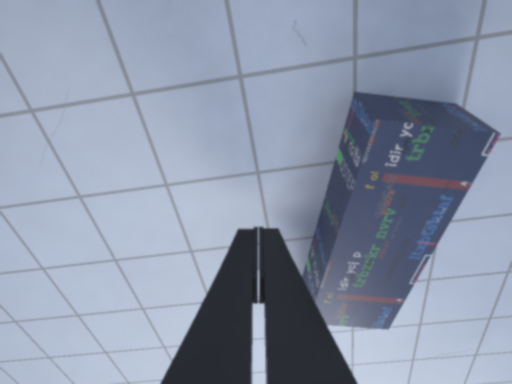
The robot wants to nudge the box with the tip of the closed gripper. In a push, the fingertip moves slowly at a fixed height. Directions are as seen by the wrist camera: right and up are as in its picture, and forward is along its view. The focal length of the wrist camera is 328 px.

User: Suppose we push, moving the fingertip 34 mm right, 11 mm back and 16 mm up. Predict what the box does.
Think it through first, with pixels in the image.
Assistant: The push goes from [258, 239] to [365, 195].
In the image, it goes mostly right.
The center of mass is at [373, 226].
The push's line passes above the center of mass.
Pushing right, above the center of mass, turns it clockwise.
Answer: It slides, and turns clockwise by about 15° (seen from above).
